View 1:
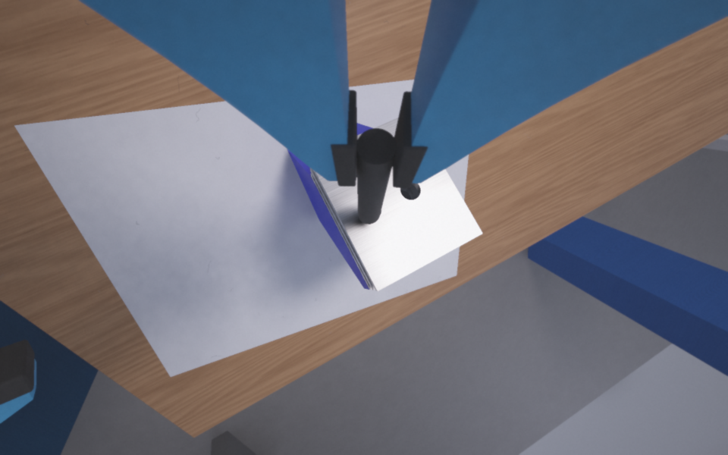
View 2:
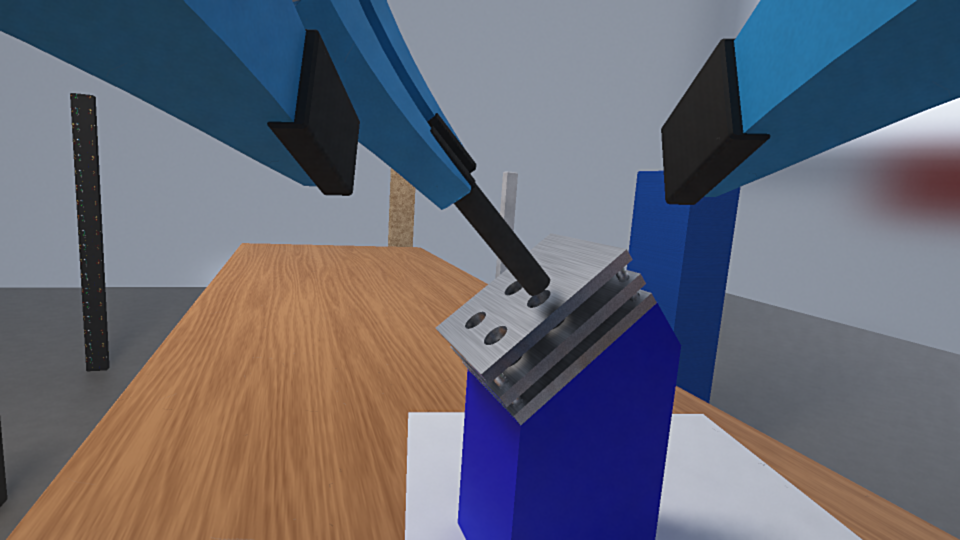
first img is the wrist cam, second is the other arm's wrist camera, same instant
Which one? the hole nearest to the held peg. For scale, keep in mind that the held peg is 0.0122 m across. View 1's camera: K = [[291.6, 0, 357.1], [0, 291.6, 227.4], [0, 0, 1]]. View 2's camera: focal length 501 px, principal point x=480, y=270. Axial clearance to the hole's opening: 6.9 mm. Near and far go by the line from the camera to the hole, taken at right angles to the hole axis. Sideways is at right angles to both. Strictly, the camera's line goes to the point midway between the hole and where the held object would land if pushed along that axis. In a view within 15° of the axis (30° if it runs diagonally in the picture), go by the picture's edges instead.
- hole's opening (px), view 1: x=371, y=209
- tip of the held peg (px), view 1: x=369, y=213
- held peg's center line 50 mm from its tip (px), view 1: x=373, y=175
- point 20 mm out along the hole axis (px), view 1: x=376, y=199
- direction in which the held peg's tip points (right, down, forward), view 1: [0.01, 0.24, 0.97]
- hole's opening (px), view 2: x=538, y=298
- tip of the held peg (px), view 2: x=538, y=285
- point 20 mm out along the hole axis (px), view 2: x=516, y=265
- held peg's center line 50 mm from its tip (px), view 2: x=472, y=203
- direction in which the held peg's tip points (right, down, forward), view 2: [0.59, 0.69, 0.42]
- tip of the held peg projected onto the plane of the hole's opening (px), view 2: x=546, y=297
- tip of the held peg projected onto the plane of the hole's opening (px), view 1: x=367, y=216

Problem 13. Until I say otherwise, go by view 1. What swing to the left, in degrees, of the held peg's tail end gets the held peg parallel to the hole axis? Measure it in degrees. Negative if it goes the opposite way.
-7

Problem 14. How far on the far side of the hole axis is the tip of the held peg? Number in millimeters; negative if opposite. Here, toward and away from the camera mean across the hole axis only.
-4.4

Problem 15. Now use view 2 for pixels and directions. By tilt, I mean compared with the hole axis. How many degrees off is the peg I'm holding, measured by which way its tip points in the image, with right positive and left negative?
5°

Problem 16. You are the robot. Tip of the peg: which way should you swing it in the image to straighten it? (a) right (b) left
b
